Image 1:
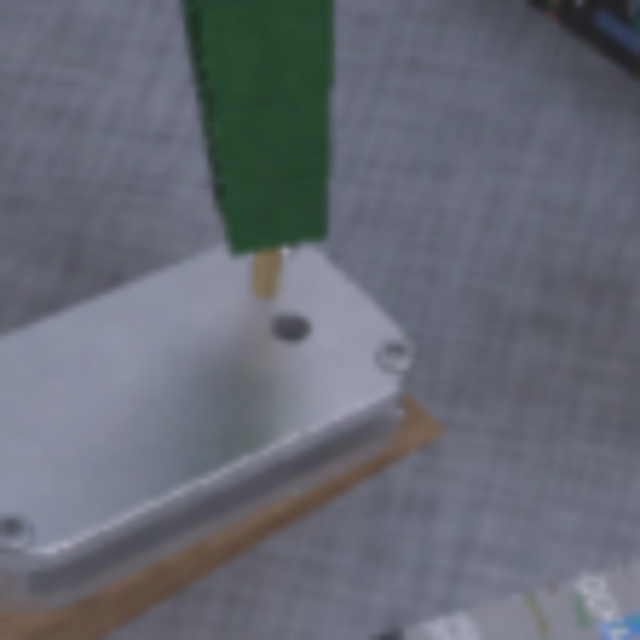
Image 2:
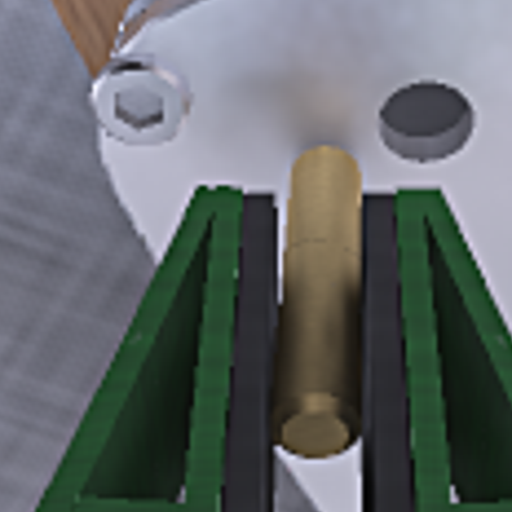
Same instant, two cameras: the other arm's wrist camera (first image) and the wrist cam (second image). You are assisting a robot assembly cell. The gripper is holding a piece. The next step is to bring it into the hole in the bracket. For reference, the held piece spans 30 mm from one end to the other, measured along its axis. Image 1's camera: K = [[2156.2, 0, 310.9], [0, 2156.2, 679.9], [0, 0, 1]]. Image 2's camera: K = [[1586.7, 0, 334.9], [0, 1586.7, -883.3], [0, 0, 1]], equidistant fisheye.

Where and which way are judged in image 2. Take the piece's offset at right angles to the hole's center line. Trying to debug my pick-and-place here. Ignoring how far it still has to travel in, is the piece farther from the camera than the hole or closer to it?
Farther
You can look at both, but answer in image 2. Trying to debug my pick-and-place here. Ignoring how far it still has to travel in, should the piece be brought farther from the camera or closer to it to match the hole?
Closer
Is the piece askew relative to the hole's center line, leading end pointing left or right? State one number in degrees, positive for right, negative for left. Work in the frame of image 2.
1
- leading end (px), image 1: (264, 293)
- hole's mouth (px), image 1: (290, 328)
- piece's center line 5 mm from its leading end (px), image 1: (266, 268)
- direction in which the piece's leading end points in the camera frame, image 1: [-0.08, 0.63, 0.77]
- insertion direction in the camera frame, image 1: [-0.08, 0.62, 0.78]
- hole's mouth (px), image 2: (426, 122)
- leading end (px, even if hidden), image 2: (325, 170)
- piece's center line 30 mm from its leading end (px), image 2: (314, 434)
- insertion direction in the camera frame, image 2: [-0.01, 0.15, 0.99]
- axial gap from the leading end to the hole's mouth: 1.6 mm
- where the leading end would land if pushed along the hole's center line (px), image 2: (325, 159)
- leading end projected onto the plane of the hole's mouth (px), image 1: (263, 300)
